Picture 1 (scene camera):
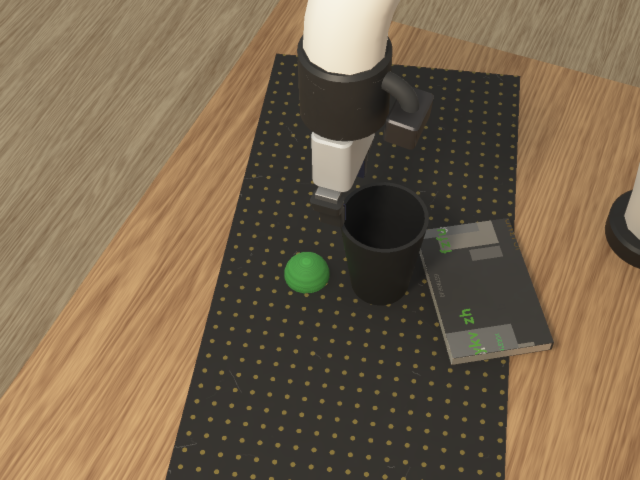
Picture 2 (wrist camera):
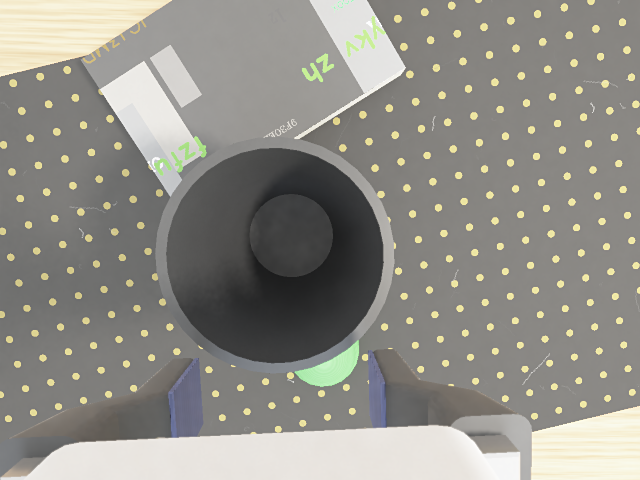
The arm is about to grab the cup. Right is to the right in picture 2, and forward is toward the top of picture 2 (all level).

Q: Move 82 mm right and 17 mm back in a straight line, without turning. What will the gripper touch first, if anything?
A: Nothing
